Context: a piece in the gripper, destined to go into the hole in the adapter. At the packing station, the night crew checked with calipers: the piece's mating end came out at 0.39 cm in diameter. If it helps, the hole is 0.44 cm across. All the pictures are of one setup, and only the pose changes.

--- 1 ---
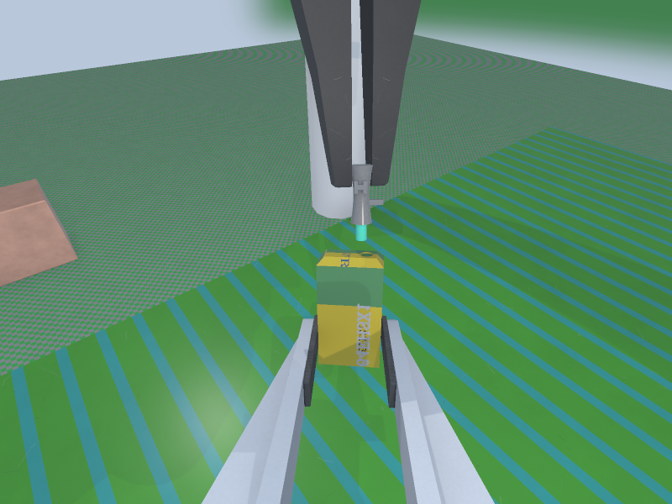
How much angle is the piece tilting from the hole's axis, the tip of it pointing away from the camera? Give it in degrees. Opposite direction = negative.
-3
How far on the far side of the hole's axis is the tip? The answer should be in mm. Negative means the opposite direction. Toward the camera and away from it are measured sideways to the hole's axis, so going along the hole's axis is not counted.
7.3

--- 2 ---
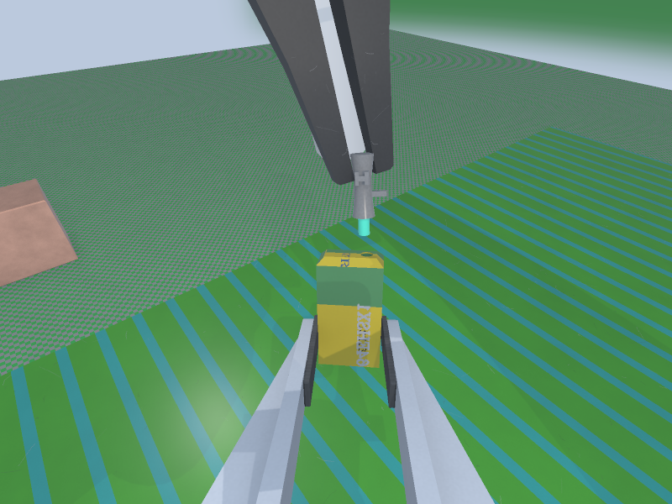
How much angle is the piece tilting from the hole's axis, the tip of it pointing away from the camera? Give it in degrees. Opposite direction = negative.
0
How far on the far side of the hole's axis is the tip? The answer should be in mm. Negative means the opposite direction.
-0.9

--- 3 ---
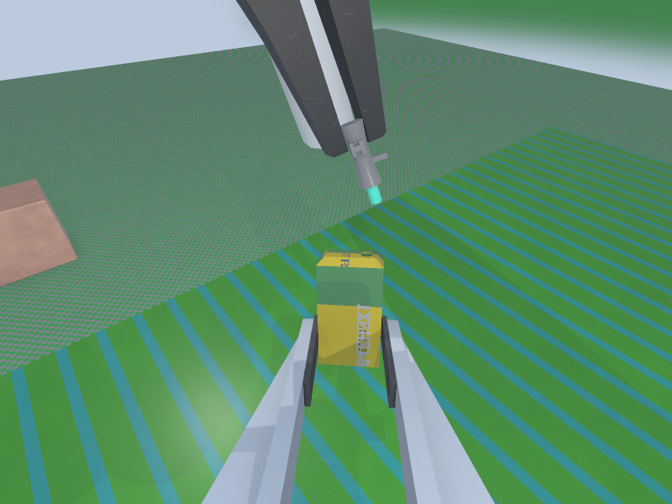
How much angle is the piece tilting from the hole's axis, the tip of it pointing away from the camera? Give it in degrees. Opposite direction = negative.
7
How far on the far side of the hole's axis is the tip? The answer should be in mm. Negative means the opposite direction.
0.9

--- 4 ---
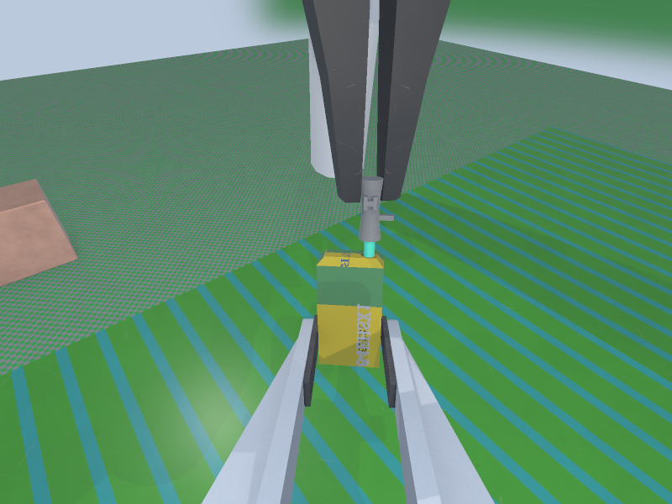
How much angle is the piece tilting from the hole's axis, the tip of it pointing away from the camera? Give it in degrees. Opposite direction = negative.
1
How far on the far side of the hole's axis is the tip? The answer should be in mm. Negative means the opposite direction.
-1.7

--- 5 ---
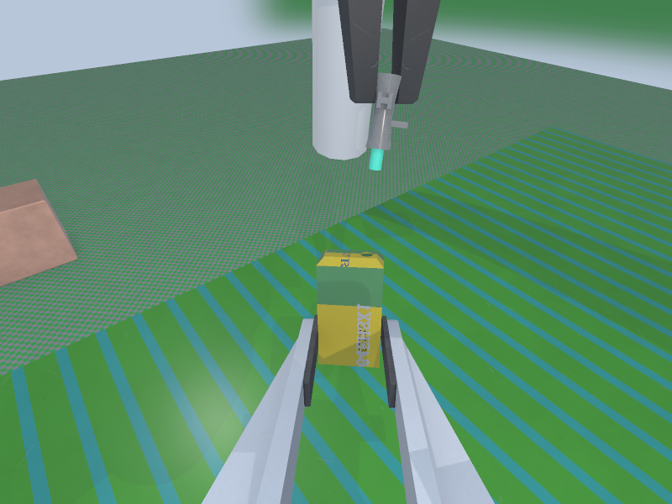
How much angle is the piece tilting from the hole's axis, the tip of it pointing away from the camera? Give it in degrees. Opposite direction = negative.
-2
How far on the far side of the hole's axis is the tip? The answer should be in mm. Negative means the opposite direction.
-4.8

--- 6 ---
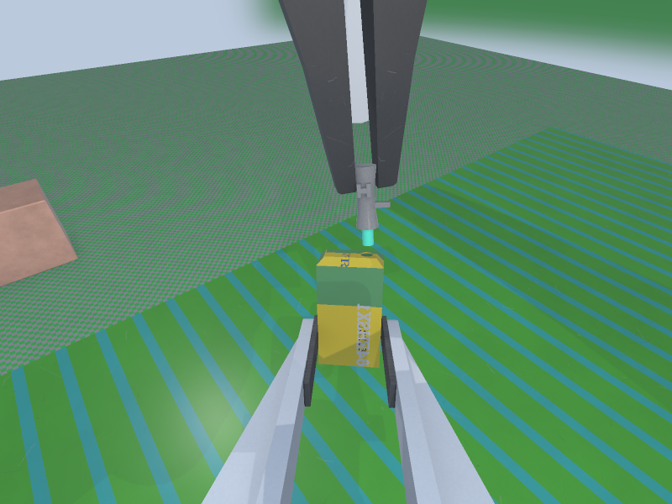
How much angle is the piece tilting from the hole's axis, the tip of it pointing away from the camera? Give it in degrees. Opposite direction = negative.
1
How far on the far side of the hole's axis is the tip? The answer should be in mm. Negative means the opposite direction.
-1.3

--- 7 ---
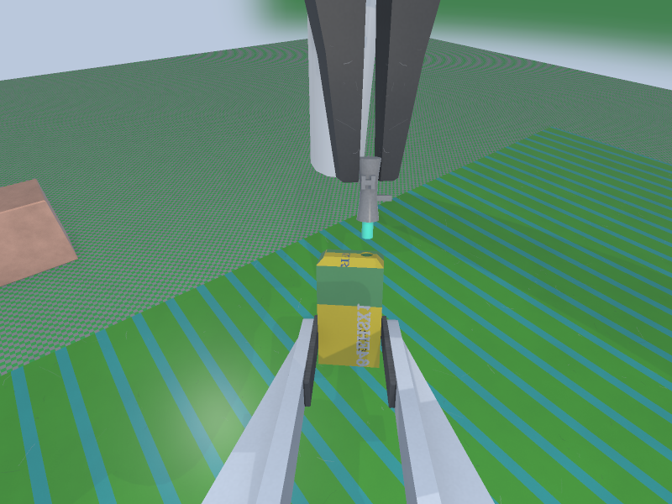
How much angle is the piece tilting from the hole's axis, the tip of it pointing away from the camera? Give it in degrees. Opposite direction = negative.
0
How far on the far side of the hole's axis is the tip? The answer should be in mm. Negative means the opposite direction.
0.0

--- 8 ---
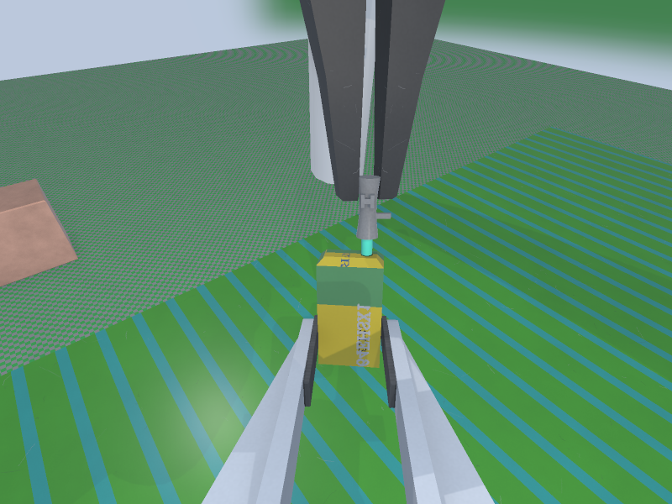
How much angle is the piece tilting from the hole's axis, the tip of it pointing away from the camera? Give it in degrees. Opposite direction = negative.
0
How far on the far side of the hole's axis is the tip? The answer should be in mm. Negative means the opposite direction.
0.0
